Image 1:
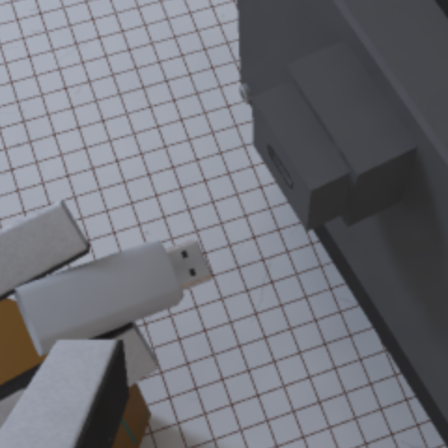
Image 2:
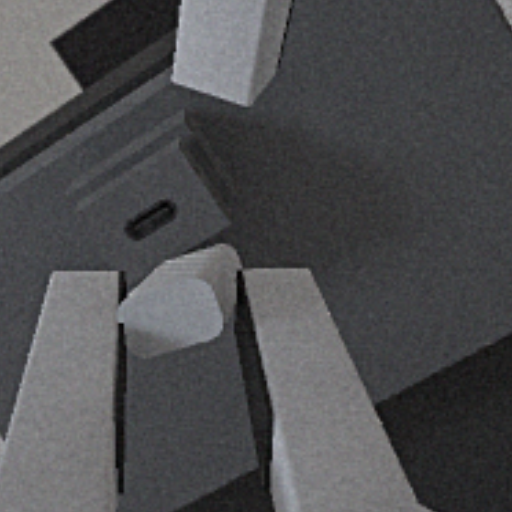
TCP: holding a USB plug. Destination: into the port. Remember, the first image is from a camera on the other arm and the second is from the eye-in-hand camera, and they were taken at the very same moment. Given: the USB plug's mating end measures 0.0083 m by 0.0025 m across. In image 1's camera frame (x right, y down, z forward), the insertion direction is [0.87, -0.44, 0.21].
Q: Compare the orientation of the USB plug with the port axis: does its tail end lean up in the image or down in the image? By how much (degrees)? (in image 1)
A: up, 6°
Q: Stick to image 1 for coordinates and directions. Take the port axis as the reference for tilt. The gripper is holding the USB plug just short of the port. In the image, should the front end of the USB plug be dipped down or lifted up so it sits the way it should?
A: up
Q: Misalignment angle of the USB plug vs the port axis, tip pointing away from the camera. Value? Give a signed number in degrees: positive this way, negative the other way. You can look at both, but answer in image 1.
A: 11
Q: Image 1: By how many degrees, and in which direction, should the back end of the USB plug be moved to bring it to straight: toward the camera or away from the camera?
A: 11°, away from the camera
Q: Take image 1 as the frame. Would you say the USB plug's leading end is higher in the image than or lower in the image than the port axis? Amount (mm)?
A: lower, 9.5 mm
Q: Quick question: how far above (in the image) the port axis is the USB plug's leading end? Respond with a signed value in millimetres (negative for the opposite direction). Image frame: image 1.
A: -9.5
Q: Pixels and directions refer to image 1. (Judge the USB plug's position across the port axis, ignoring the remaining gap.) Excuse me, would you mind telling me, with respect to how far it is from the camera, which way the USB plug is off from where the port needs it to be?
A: Too far from the camera
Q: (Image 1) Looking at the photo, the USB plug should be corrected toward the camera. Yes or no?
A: Yes
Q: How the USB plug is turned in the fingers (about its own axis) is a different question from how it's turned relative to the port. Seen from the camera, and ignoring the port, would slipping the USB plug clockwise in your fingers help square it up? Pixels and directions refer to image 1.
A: Yes
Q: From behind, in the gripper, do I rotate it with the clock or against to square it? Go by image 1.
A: with
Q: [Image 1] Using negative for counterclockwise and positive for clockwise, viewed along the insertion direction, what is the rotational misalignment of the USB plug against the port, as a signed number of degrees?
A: +13°
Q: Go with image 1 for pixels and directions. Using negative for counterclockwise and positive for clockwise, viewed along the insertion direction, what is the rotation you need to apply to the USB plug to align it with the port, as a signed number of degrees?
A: -13°
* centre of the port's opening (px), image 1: [280, 166]
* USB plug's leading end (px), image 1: [203, 259]
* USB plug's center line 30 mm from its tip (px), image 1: [46, 315]
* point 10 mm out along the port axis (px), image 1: [231, 188]
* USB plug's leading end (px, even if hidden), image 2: [207, 268]
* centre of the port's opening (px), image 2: [150, 220]
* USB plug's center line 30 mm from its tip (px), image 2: [174, 312]
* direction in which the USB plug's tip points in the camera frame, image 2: [0.20, -0.15, 0.97]
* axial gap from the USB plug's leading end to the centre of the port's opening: 20.0 mm
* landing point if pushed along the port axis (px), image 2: [208, 227]
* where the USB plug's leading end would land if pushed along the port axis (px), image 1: [298, 214]
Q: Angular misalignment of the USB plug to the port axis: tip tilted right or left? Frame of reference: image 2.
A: right
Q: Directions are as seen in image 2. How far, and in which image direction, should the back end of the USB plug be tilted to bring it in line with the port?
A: 8° to the right
